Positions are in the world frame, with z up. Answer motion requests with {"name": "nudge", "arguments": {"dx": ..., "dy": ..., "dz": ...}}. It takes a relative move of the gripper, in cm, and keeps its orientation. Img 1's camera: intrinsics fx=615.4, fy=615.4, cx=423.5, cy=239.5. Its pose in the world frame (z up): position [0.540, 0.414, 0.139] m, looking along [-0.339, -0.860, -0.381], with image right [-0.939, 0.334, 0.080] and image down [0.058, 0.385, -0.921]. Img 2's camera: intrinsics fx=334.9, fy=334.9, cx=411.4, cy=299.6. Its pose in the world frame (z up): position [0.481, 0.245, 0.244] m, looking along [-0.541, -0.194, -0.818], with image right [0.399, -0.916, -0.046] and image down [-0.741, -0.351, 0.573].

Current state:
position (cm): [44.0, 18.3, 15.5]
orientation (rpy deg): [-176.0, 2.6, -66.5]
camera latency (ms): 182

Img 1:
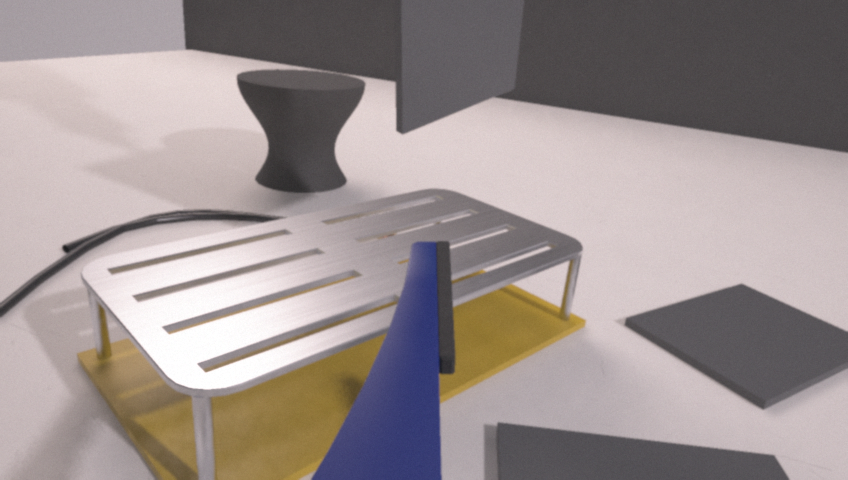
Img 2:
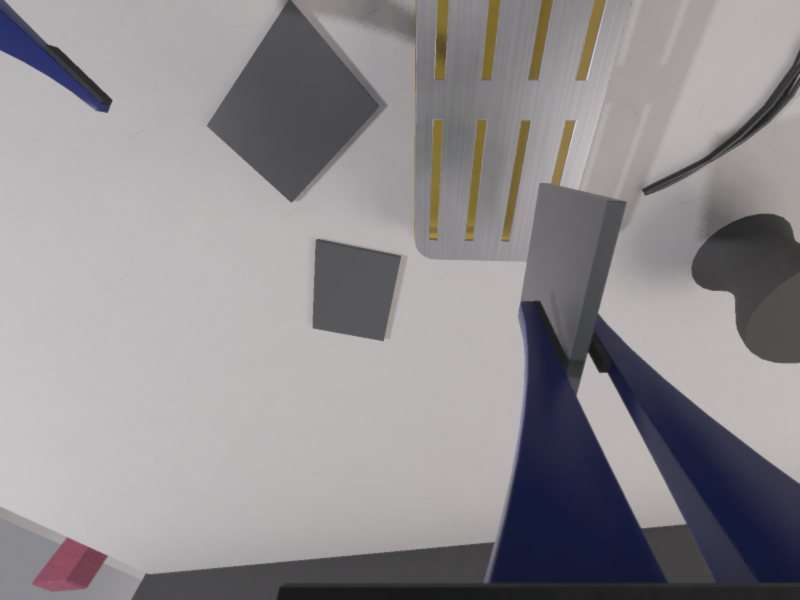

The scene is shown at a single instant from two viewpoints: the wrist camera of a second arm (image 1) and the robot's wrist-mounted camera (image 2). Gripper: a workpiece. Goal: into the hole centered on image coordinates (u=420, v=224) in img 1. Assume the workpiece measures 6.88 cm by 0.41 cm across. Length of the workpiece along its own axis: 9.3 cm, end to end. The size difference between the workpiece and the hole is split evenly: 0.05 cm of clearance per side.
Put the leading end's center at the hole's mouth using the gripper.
{"name": "nudge", "arguments": {"dx": 1.7, "dy": 0.9, "dz": -5.0}}
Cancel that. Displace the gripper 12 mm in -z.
{"name": "nudge", "arguments": {"dx": 0.0, "dy": 0.0, "dz": -1.2}}
